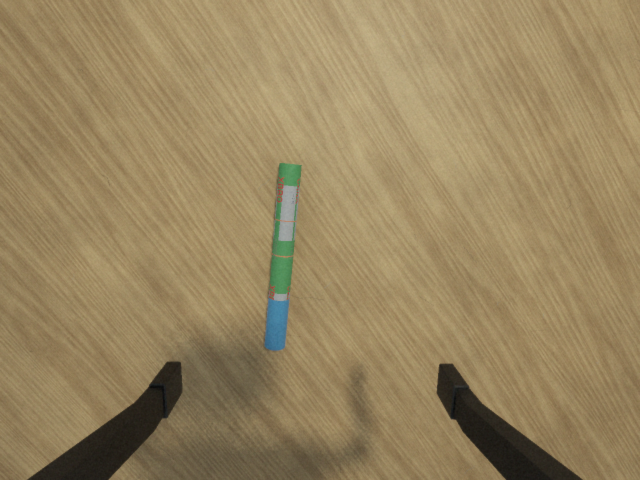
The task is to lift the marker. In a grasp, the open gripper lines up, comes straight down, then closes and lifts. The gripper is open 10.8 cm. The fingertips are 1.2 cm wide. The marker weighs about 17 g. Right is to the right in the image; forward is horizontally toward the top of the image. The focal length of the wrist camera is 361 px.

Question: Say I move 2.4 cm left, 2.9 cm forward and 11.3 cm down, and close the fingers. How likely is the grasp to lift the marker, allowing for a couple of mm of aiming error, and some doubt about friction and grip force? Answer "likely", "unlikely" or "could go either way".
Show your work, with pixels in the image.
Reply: Open fingertips: [202, 250] and [354, 252]
Their height above the table: 1.9 cm
Way in: clear.
Between the pads: nothing. They close 0.3 cm short of it.
Answer: unlikely

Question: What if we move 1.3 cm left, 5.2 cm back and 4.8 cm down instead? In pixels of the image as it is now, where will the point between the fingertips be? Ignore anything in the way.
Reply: [289, 412]

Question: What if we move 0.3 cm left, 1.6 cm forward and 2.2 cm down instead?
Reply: [304, 321]

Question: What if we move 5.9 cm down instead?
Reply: [311, 320]

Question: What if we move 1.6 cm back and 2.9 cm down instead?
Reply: [311, 375]

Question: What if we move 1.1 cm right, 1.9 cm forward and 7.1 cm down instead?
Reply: [329, 282]

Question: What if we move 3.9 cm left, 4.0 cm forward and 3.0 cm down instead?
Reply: [229, 268]

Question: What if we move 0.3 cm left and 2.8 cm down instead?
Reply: [305, 345]

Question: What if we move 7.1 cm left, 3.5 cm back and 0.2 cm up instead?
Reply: [146, 456]
